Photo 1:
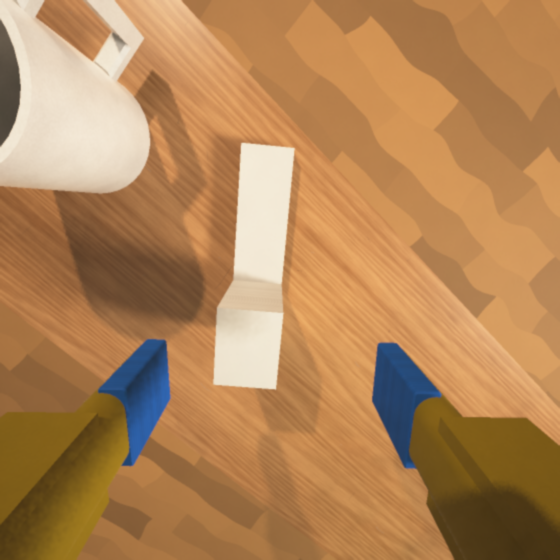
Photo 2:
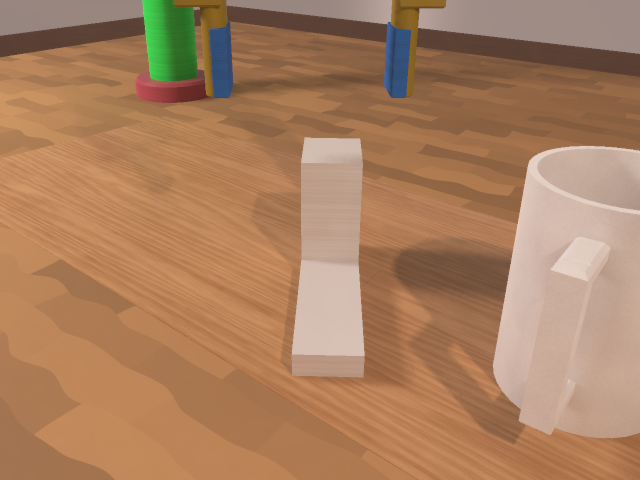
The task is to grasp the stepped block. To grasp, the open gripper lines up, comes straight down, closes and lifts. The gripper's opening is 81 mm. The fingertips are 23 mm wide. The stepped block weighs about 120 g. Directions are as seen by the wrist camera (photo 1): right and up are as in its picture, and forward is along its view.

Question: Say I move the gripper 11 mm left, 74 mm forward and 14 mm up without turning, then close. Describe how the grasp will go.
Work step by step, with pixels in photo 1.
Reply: Open fingertips: (193, 313) and (321, 315)
Their height above the table: 30 mm
Way in: clear.
The fingers overlap it by 41 mm from their tips.
Width at the pads: 33 mm
Once gripped, the pads press on it head-on.
Weight: about 120 g
Center of mass: (255, 294), 12 mm horizontally from the middle of where it's gripped
The pads can hold that.
Answer: It's held firmly, and lifts cleanly.
